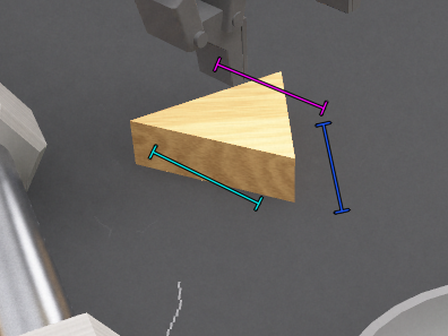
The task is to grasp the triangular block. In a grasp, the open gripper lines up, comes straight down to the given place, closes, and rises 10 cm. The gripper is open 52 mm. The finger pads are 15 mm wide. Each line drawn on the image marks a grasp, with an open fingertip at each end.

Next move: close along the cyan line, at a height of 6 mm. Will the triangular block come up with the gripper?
No.
